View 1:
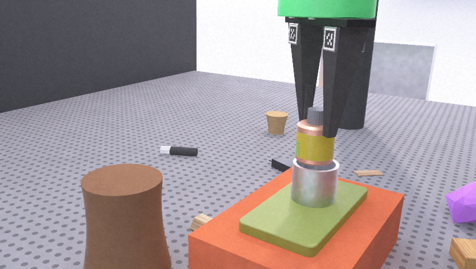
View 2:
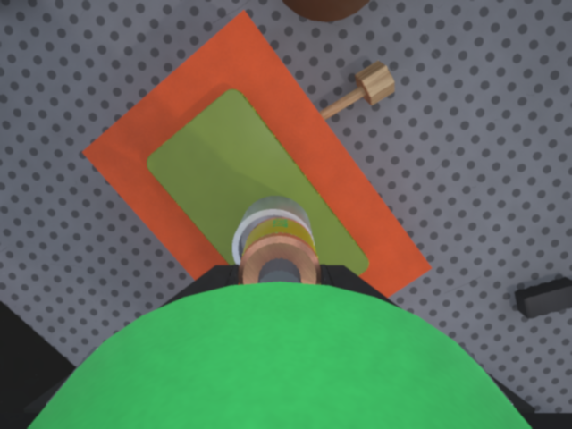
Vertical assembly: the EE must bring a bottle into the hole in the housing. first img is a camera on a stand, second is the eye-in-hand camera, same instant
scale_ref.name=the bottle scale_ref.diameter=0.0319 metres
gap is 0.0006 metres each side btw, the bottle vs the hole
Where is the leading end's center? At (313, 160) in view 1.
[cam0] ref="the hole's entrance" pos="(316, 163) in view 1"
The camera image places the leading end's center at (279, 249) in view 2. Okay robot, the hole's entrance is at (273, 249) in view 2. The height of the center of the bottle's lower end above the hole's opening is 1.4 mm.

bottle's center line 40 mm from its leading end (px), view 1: (317, 114)
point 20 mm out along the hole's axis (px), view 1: (318, 140)
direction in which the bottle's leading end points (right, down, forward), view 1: [-0.02, 0.96, 0.29]
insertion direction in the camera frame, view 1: [-0.03, 0.95, 0.31]
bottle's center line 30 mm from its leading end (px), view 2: (279, 274)
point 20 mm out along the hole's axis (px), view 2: (271, 265)
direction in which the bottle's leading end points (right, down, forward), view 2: [0.00, -0.23, 0.97]
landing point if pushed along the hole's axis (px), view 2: (279, 248)
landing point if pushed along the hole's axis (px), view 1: (313, 161)
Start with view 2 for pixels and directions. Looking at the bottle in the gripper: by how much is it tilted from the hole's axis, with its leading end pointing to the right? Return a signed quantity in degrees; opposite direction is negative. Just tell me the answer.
-1
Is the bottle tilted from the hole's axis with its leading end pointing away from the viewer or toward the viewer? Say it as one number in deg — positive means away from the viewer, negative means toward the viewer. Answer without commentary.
0
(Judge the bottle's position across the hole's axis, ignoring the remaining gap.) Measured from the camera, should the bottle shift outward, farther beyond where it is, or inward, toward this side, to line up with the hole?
Outward
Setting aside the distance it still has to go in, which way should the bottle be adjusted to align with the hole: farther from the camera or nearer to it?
Farther
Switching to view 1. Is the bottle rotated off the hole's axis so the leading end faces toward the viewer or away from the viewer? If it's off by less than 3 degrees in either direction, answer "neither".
neither
